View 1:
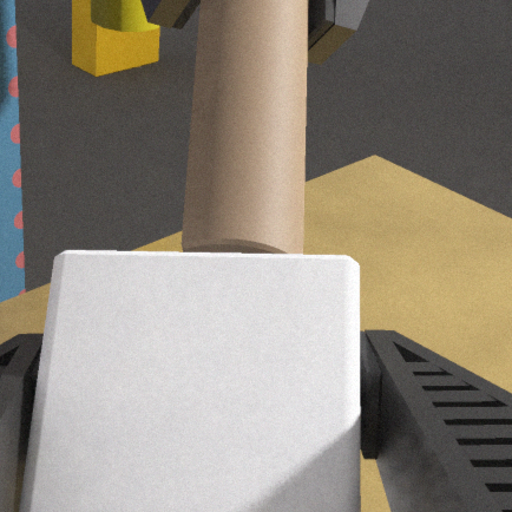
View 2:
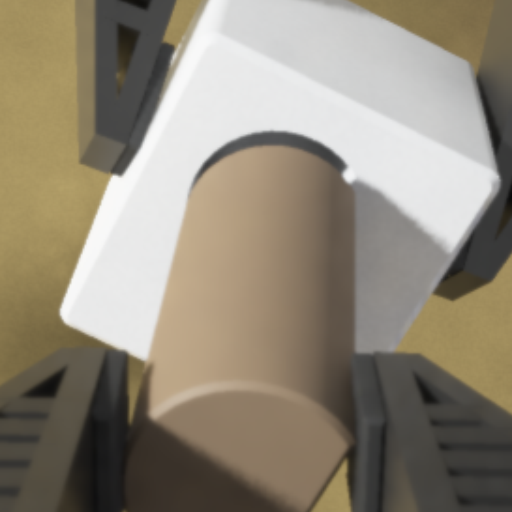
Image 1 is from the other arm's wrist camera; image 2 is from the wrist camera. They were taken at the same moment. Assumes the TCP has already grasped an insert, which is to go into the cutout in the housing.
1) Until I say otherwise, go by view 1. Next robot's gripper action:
It's lined up and straight, so guide it straight in.
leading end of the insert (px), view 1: (228, 275)
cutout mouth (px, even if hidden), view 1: (227, 300)
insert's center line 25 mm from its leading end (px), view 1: (236, 139)
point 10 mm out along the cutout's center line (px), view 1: (230, 242)
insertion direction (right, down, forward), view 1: [-0.07, 0.91, -0.41]
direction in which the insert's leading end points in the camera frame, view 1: [-0.07, 0.91, -0.41]
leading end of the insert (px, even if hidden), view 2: (273, 228)
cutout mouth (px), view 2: (275, 214)
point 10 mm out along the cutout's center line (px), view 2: (271, 247)
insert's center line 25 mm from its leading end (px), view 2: (262, 320)
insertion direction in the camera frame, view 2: [0.10, -0.44, 0.89]
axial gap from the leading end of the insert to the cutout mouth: 4.4 mm
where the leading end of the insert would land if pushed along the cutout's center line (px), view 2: (275, 214)
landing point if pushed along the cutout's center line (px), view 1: (227, 300)
